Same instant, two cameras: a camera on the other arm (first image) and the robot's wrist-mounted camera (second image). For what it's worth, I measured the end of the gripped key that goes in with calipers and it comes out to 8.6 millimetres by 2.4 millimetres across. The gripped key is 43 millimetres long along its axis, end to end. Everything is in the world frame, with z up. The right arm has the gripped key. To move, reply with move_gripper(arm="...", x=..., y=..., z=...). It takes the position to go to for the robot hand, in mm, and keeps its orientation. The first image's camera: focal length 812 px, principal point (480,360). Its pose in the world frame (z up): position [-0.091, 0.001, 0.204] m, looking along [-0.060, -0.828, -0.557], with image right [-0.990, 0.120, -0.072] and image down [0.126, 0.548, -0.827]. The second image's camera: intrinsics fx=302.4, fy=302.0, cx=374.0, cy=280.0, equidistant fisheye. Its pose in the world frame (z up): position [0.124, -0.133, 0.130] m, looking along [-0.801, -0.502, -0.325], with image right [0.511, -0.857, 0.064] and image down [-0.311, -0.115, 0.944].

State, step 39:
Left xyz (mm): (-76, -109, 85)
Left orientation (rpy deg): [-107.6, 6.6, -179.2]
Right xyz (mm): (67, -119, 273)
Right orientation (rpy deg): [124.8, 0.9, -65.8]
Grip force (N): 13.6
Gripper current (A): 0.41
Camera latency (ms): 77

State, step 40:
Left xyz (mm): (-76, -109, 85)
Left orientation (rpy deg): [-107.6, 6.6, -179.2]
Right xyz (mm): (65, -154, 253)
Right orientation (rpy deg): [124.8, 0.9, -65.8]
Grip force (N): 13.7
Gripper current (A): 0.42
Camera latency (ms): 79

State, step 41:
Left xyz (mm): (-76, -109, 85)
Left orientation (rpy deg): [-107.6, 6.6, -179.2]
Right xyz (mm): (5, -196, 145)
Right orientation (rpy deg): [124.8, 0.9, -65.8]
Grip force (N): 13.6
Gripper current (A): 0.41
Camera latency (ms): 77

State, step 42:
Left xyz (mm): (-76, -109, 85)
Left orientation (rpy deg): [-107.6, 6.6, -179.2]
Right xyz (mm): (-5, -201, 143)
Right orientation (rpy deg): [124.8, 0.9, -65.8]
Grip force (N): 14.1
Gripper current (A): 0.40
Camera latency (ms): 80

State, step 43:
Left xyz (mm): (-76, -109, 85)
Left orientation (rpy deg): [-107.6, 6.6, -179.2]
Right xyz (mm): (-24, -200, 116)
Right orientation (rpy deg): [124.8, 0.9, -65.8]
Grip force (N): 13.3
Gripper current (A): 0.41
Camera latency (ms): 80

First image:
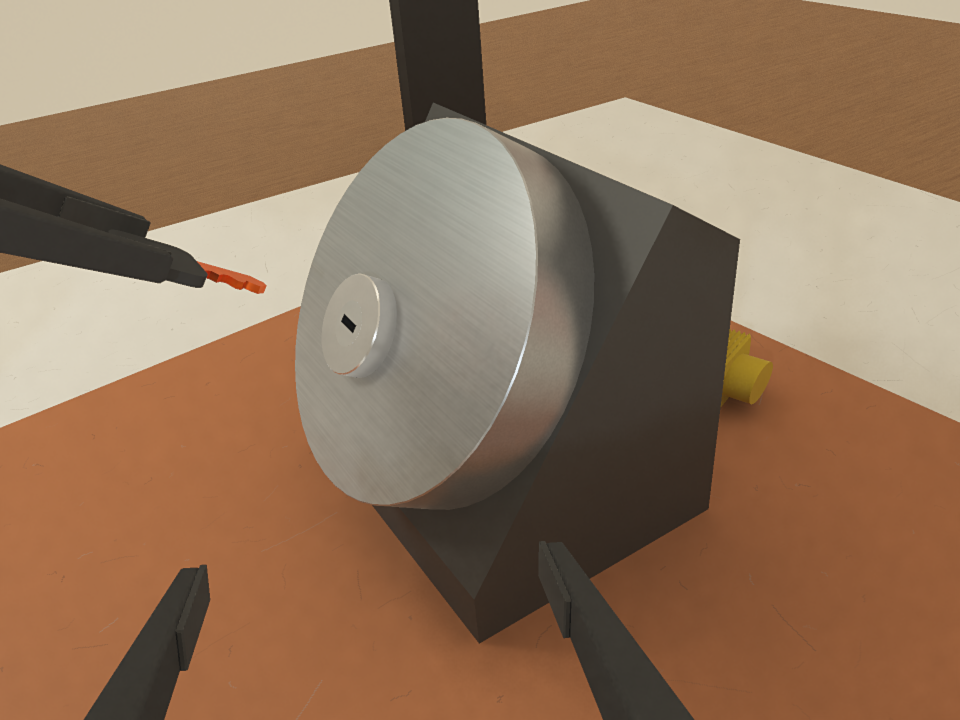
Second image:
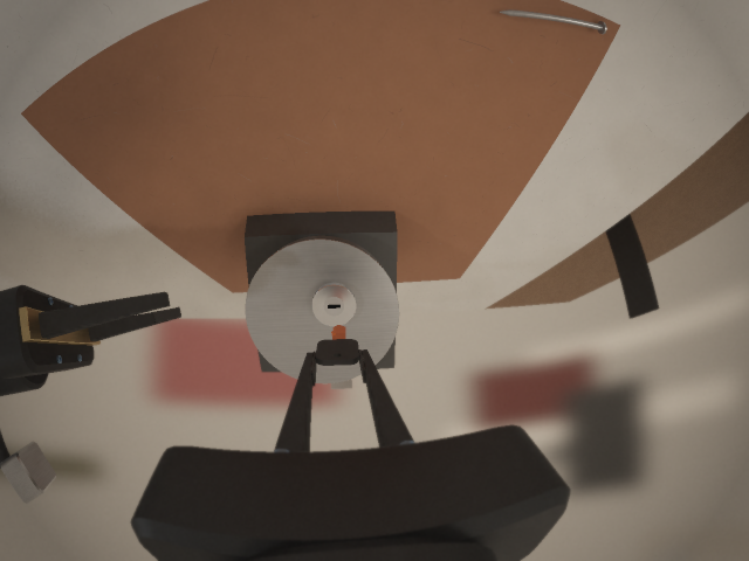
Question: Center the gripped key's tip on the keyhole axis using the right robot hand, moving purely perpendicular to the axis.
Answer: move_gripper(arm="right", x=-24, y=-196, z=113)

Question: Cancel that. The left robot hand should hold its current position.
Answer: move_gripper(arm="left", x=-76, y=-109, z=85)
